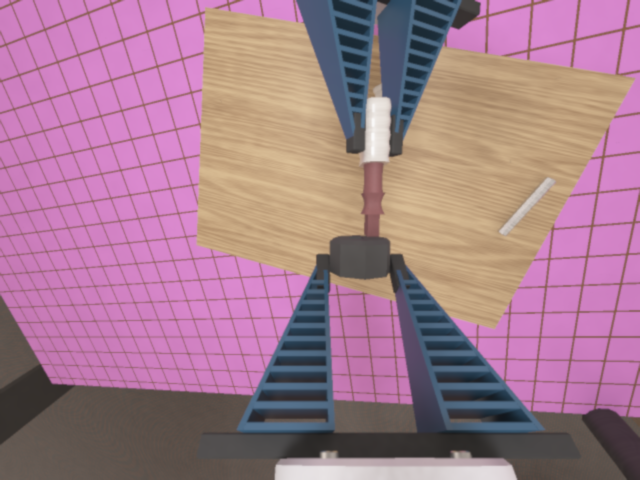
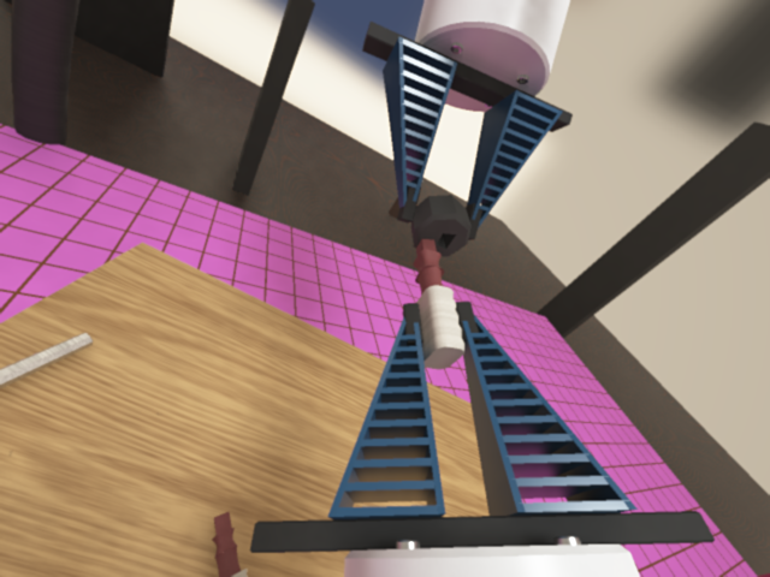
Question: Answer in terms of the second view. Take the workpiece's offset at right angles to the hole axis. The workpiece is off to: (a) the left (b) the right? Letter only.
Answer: a
